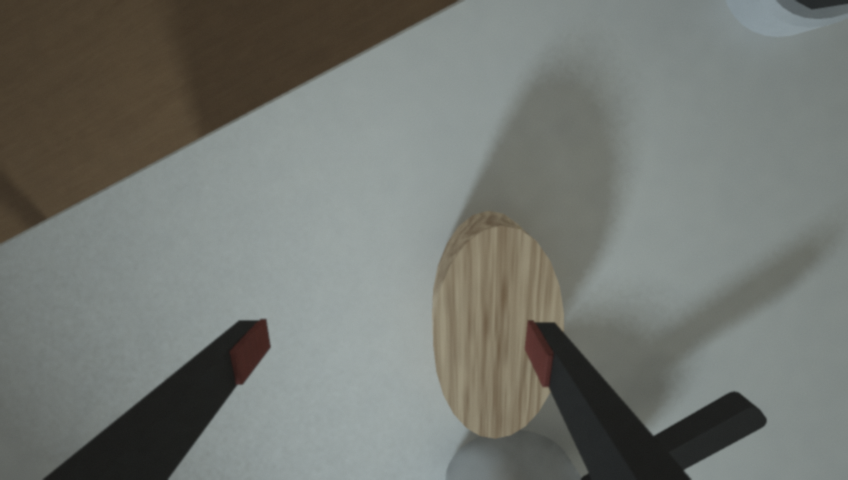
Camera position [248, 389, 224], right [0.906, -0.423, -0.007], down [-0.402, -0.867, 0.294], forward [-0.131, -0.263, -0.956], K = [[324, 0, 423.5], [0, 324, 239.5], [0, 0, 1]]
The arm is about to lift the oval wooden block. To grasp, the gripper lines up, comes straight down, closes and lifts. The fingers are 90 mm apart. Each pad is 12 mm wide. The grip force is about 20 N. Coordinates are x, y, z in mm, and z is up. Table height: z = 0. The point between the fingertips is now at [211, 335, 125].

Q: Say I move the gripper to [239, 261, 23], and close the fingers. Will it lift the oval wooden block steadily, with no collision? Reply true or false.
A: true

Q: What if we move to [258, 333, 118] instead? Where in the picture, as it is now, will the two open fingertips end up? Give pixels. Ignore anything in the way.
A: [391, 276] and [645, 277]
